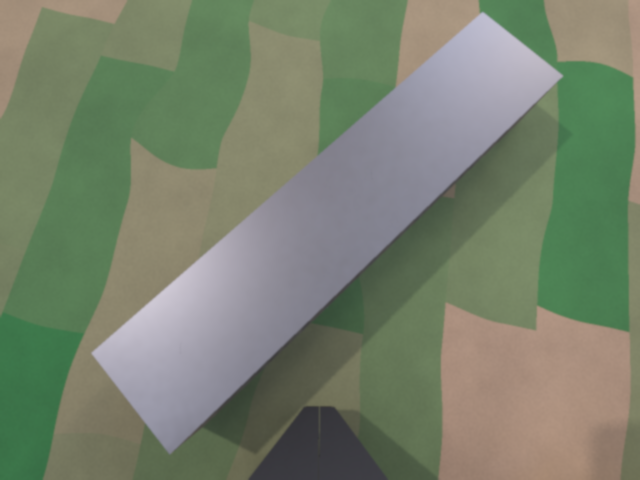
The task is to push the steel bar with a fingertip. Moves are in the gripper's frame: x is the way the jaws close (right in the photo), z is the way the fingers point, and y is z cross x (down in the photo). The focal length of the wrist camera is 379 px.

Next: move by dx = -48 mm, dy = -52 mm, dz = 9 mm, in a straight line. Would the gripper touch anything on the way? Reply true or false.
true

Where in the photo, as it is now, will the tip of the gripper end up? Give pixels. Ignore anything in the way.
[139, 258]

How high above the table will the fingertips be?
42 mm
